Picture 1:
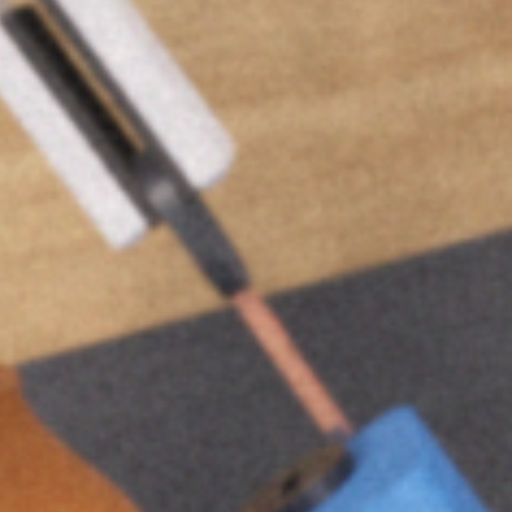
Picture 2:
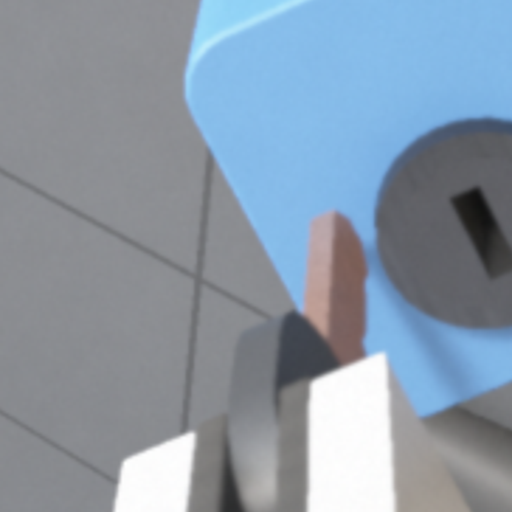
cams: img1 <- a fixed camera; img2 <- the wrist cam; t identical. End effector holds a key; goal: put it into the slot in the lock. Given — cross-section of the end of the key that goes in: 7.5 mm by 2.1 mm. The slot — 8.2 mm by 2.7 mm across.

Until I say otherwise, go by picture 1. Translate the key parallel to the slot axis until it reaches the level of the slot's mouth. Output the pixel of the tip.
(353,451)
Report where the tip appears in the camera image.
(345,439)
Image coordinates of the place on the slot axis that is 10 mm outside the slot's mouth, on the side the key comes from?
(245,423)
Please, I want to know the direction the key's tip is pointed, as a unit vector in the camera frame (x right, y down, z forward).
[0.58, 0.79, 0.17]
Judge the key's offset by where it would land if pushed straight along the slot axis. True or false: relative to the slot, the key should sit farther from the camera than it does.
True
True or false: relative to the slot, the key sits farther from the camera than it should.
False
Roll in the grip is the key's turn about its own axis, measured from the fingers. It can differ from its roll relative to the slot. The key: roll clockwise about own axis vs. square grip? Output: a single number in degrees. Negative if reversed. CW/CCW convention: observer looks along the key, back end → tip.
0
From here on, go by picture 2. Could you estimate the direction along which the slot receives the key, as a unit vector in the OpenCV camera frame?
[0.03, -0.28, 0.96]
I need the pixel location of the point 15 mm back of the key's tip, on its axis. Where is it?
(339,336)
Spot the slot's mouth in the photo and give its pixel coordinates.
(485,232)
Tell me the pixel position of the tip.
(344,234)
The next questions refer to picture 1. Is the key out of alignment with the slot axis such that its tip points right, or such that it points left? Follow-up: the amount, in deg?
Left, 1°
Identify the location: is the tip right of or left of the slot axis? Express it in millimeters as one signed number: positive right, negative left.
+9
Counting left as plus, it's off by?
-9 mm
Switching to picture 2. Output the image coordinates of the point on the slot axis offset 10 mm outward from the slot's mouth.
(495,295)
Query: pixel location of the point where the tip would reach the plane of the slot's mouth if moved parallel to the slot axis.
(344,223)
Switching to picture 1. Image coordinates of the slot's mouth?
(290,484)
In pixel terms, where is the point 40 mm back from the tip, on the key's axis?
(164,181)
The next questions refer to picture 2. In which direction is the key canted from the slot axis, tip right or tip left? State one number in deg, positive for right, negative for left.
+1
